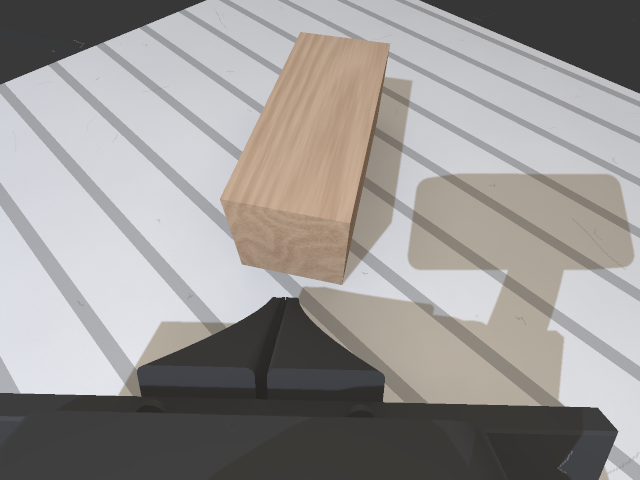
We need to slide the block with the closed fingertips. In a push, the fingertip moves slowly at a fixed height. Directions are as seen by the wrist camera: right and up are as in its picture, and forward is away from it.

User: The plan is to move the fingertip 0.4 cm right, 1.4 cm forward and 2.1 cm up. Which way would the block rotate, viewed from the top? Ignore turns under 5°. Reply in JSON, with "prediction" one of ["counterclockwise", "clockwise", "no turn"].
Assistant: {"prediction": "no turn"}

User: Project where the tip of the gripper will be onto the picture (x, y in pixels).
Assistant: (301, 245)

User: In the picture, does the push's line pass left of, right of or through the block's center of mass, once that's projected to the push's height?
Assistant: Through it

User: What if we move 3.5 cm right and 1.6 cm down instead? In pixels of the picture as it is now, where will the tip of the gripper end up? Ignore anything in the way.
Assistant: (404, 373)

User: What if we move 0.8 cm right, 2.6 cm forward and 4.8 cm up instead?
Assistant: (314, 171)

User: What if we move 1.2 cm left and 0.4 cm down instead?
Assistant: (244, 330)
